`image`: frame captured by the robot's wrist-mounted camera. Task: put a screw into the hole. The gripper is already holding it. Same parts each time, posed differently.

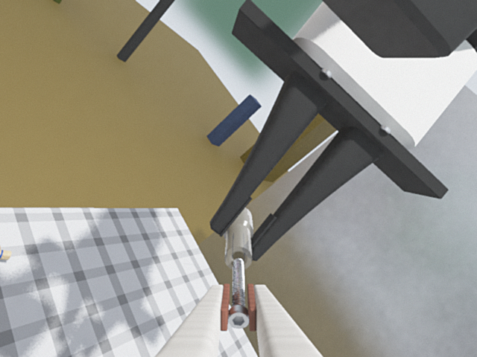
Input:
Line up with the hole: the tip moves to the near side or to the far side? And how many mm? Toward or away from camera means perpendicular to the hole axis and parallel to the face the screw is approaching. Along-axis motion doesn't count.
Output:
near side, 1.5 mm
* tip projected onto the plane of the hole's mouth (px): x=238, y=262
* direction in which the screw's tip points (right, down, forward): [0.00, -0.27, 0.96]
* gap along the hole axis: 0.2 mm

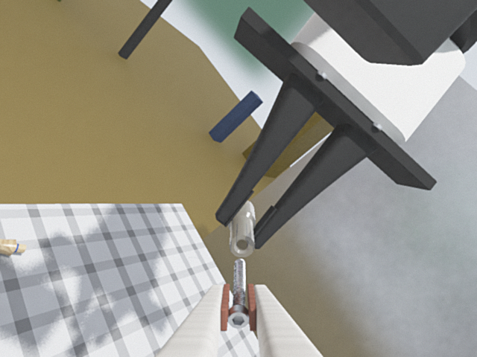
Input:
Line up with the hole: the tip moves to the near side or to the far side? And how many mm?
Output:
near side, 0.8 mm
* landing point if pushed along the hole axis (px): x=239, y=248
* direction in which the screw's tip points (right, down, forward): [0.02, -0.26, 0.96]
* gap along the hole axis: 11.0 mm

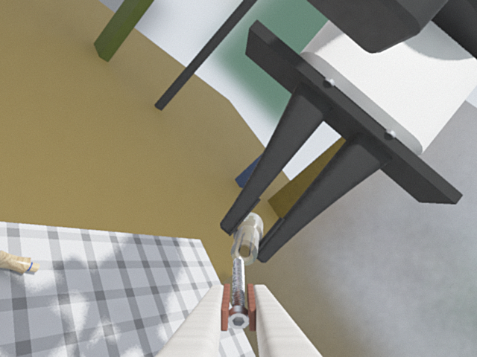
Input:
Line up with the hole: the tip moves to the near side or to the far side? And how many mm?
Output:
near side, 2.9 mm
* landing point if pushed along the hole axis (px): x=239, y=259
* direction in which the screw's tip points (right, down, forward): [0.00, -0.29, 0.96]
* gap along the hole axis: 2.6 mm

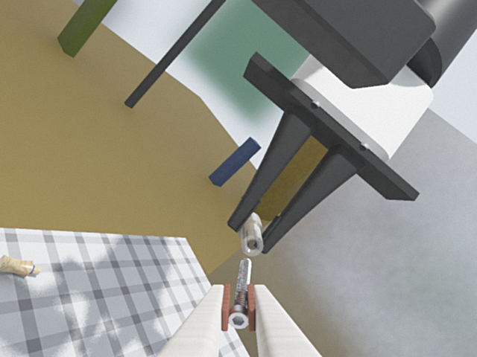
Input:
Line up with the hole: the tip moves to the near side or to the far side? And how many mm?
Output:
far side, 4.0 mm
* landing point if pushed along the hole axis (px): x=244, y=238
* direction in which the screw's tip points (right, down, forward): [0.10, -0.27, 0.96]
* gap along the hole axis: 27.3 mm

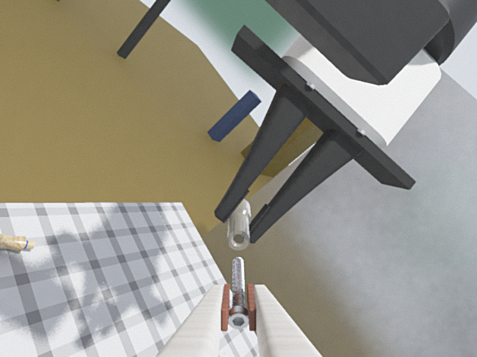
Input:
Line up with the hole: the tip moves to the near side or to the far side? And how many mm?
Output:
far side, 4.1 mm
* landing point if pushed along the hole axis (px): x=238, y=232
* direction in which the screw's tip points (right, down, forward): [0.00, -0.30, 0.96]
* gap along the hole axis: 23.8 mm
